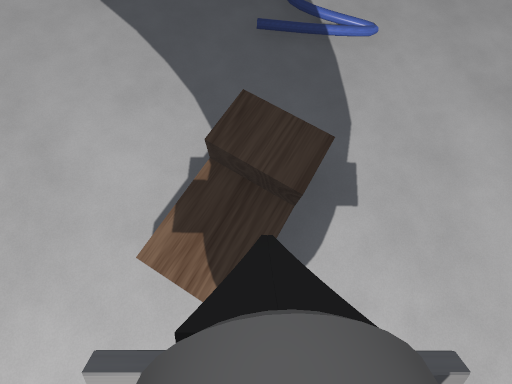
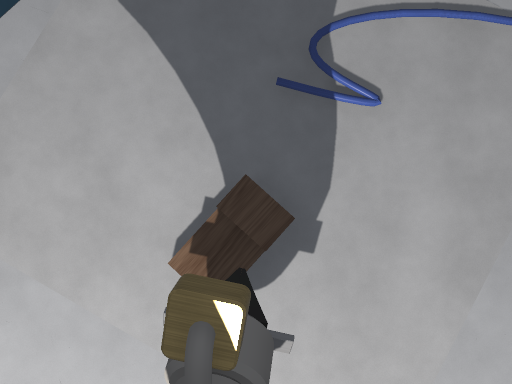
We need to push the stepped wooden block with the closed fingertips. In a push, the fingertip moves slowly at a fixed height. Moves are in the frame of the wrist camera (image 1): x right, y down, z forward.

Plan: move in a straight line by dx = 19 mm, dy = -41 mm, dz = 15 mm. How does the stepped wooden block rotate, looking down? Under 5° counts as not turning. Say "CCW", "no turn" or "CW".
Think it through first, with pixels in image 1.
The push goes from (265, 248) to (301, 164).
In image 1, it goes mostly up.
The center of mass is at (247, 189). Projected to the push's height, it's at (247, 183).
The push's line passes right of the center of mass.
Pushing up, right of the center of mass, turns it counterclockwise.
Answer: CCW
